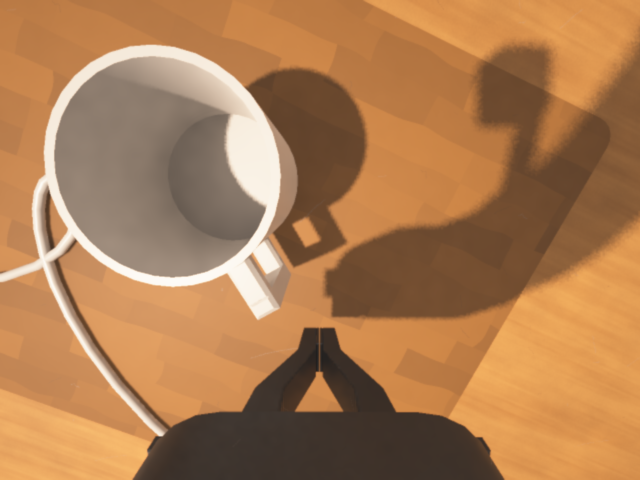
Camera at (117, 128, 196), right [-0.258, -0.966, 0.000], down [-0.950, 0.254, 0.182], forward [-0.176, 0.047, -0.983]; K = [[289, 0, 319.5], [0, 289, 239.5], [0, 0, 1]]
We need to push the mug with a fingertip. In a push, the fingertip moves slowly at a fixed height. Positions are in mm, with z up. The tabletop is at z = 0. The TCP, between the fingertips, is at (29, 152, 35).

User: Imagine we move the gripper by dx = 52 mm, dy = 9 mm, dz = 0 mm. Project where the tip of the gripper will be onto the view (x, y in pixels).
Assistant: (281, 263)

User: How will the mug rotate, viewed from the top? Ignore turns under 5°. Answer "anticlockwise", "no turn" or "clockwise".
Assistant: no turn

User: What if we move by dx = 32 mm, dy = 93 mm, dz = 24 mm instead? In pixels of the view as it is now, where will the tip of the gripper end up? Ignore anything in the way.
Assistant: (128, 352)

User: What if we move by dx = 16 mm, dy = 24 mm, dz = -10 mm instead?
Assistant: (275, 319)
